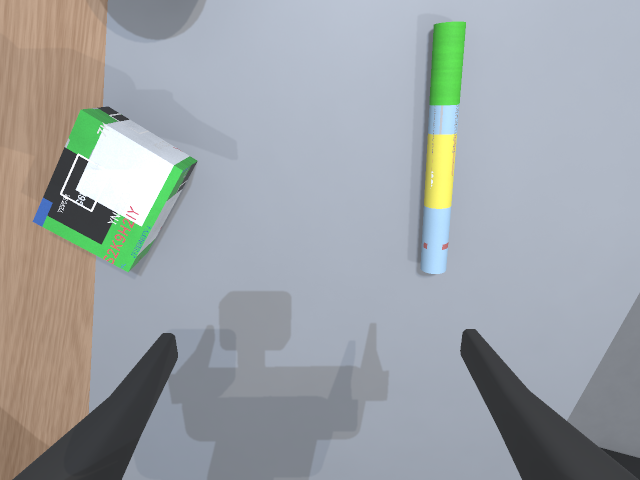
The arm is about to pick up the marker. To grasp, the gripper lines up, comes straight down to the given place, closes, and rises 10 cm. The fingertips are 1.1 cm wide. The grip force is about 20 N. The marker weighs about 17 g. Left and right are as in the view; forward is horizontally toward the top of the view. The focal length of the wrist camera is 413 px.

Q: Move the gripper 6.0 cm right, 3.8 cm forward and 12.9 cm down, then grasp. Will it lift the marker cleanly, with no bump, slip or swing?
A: Yes

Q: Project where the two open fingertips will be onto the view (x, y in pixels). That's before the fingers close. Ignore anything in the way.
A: [339, 161] and [498, 159]

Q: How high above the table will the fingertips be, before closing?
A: 0.4 cm

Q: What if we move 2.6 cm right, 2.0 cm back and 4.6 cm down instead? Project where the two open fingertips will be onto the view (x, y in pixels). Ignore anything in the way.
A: [272, 321] and [480, 318]
